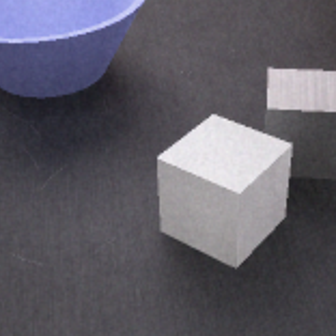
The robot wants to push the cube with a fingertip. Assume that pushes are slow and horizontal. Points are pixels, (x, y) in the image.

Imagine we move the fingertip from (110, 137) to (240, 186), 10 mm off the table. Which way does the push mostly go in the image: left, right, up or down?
right

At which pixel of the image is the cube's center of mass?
(224, 189)

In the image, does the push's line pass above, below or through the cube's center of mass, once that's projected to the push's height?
Above it

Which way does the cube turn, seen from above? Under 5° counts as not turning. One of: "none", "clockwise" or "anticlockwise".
clockwise
